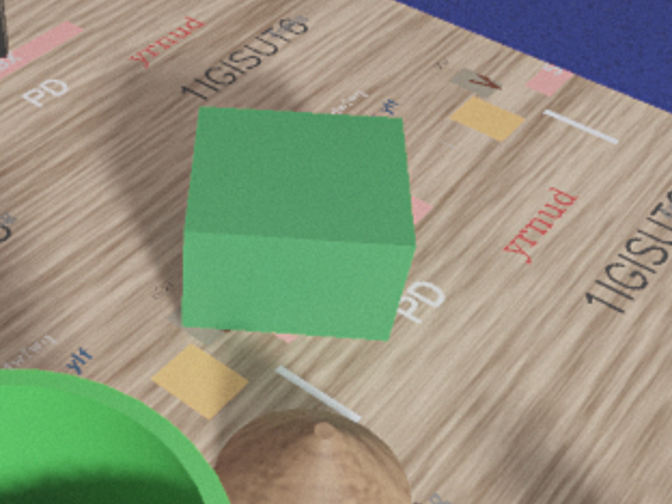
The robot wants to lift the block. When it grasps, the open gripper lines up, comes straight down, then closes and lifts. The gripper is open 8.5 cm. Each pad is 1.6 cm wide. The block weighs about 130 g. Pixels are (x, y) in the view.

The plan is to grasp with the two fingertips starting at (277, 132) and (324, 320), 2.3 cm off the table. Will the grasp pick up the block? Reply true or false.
true
